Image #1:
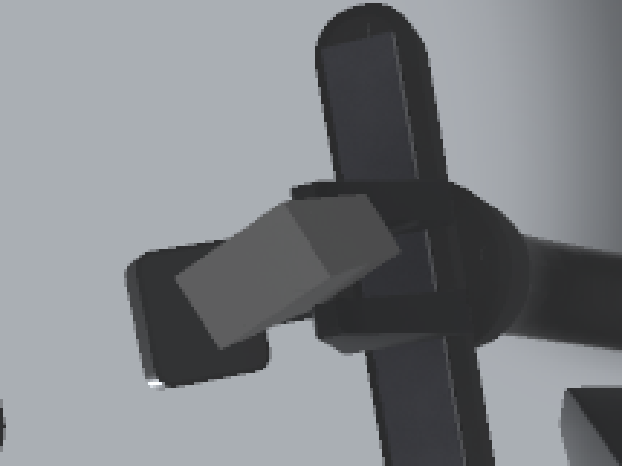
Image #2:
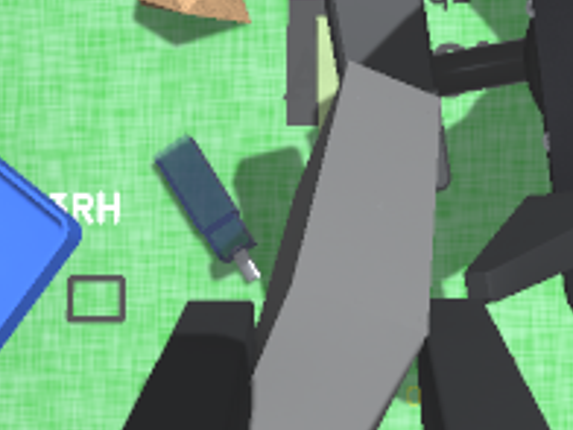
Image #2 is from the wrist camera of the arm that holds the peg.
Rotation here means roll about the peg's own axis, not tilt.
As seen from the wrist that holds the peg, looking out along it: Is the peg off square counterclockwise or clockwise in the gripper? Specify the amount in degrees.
Clockwise, 21 degrees
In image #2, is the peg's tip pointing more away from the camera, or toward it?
Away
